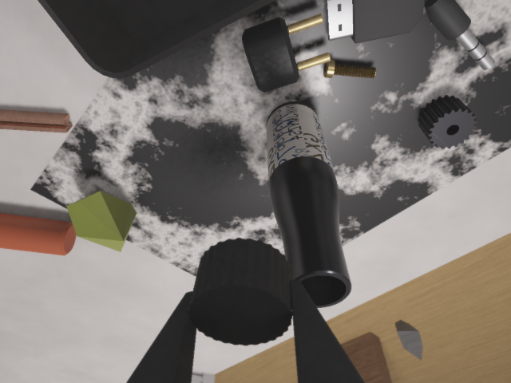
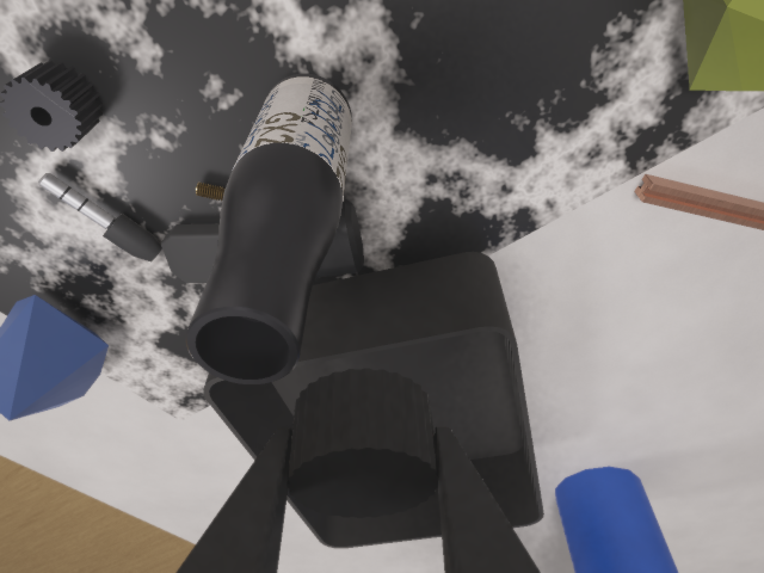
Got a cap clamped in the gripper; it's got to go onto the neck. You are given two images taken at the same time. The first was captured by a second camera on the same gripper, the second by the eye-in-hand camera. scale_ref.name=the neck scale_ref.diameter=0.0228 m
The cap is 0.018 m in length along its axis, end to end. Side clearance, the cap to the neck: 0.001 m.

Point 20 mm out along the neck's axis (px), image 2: [218, 435]
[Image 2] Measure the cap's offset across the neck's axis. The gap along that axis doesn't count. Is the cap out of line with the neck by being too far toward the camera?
No
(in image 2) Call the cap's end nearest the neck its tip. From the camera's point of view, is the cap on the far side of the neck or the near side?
The far side
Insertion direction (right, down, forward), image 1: [0.00, -0.64, 0.77]
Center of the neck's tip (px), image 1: [319, 291]
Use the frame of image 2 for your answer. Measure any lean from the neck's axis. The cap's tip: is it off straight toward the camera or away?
Toward, by 3°.
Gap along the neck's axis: 0.12 cm
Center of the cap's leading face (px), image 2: [362, 409]
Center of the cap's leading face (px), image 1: [244, 270]
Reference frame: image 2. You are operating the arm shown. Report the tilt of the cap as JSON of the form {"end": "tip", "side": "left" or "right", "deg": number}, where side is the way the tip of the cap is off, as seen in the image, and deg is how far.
{"end": "tip", "side": "left", "deg": 3}
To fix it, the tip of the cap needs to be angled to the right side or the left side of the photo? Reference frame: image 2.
It needs to be angled to the right side.
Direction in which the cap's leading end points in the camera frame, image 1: [0.05, -0.60, 0.80]
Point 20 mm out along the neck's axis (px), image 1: [328, 346]
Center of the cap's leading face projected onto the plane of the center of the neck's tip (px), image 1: [244, 267]
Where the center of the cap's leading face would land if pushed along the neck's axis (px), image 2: [363, 405]
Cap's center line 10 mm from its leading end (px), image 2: [363, 451]
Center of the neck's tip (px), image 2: [242, 349]
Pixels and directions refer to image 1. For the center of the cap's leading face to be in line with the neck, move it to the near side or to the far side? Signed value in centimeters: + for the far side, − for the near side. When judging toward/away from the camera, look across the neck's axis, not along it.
1.62
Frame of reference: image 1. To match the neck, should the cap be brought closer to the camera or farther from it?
Farther
